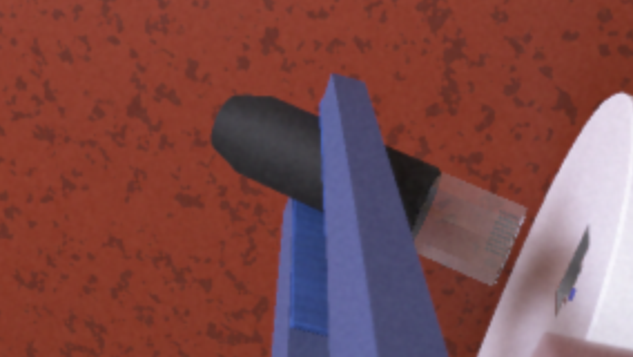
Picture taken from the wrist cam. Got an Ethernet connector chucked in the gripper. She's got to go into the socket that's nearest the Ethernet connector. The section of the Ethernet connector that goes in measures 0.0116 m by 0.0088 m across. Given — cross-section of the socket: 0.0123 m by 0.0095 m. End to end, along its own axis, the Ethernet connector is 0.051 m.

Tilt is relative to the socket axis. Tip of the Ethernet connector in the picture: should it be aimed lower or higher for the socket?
higher
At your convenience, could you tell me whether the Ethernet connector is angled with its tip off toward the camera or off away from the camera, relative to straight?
Toward
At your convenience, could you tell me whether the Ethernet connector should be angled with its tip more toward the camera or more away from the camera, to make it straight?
Away
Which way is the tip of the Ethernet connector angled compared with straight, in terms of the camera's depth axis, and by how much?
Toward the camera, 9°
